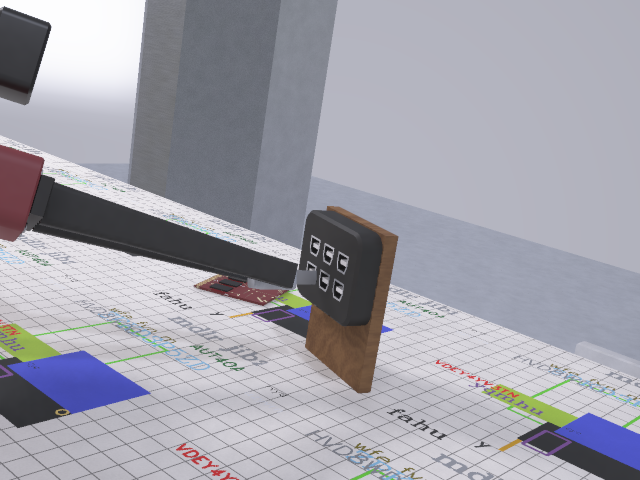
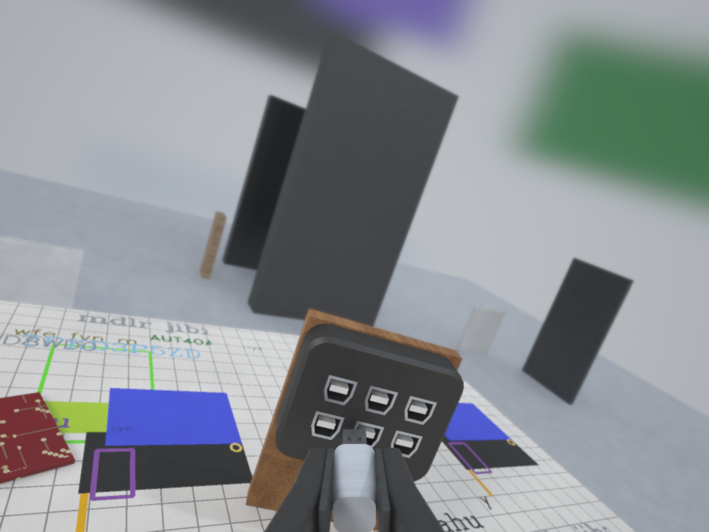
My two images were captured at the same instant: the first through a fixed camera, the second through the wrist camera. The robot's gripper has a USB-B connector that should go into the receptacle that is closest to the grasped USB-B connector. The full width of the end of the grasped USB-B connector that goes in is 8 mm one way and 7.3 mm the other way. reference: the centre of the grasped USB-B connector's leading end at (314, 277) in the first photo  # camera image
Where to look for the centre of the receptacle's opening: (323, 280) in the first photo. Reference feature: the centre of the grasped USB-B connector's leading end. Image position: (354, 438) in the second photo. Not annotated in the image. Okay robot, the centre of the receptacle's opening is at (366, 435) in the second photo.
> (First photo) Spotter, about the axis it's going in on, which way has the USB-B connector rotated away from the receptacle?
Counterclockwise
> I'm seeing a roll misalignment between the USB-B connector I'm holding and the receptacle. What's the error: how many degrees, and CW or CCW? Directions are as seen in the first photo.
19° CCW
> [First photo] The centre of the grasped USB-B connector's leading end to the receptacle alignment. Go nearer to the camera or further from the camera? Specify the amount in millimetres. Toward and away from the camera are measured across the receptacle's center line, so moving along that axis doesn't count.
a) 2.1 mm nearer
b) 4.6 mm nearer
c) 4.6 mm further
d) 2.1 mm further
b
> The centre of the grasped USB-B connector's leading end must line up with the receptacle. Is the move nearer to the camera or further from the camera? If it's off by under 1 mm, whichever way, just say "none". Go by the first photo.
Nearer
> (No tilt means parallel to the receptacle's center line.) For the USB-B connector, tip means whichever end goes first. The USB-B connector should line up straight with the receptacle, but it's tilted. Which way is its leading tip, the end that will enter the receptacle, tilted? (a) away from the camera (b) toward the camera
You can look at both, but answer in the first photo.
b
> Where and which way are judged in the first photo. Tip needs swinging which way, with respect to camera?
Away from the camera.
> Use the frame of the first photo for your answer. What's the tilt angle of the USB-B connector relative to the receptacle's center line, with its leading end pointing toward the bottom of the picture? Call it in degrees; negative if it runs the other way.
1
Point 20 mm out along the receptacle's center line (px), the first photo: (289, 281)
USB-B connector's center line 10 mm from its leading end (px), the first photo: (296, 277)
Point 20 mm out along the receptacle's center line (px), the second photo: (374, 474)
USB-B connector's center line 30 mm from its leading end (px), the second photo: (354, 502)
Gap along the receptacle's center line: 3.4 mm
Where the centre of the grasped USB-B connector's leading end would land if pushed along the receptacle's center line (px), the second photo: (353, 432)
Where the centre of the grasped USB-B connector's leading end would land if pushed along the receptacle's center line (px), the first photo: (319, 277)
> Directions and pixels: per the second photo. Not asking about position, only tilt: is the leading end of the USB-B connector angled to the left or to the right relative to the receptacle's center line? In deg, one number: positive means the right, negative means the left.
6
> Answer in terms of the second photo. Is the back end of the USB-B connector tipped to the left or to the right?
left
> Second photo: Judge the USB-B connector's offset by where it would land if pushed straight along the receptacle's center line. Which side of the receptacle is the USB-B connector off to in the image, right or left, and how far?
Left, 4.3 mm
